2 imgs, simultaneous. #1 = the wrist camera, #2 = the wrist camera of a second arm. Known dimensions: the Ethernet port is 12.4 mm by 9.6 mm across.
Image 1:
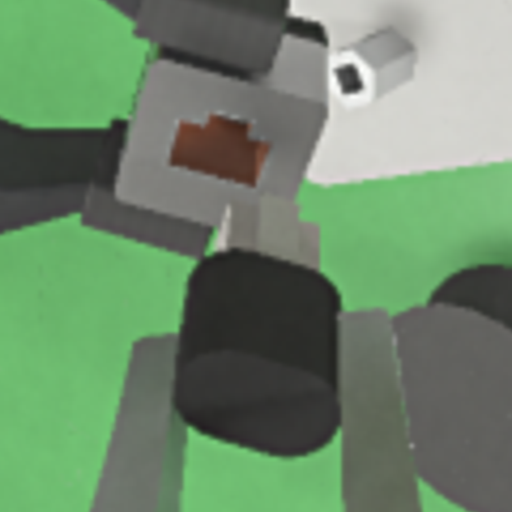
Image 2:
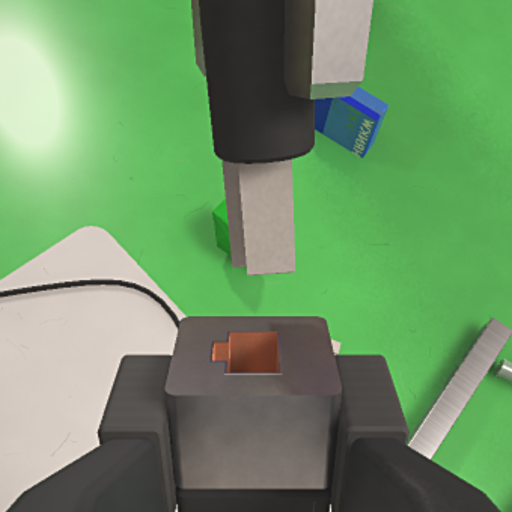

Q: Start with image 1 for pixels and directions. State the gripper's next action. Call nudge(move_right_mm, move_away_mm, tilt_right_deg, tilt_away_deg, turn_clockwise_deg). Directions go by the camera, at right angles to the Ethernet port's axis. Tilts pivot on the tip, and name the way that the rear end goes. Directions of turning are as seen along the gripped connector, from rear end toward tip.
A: nudge(-7.0, -4.3, 1, 5, -1)

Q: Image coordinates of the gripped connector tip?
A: (267, 231)

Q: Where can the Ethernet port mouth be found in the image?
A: (218, 154)

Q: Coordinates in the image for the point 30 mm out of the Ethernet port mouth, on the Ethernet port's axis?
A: (204, 295)

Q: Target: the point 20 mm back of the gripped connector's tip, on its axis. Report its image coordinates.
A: (262, 322)

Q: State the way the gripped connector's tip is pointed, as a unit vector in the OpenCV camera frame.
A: [0.15, -0.48, 0.86]

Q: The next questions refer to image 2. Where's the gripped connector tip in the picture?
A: (270, 259)

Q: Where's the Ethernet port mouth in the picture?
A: (253, 351)

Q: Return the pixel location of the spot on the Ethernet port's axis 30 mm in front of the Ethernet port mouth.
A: (253, 119)

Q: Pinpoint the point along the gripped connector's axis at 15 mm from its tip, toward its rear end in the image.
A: (264, 146)

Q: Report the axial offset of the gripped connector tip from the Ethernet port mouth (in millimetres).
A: 10.9

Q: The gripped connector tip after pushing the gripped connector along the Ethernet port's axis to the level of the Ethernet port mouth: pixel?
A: (269, 327)

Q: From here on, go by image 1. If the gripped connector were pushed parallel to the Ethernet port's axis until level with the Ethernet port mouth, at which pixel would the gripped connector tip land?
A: (269, 184)
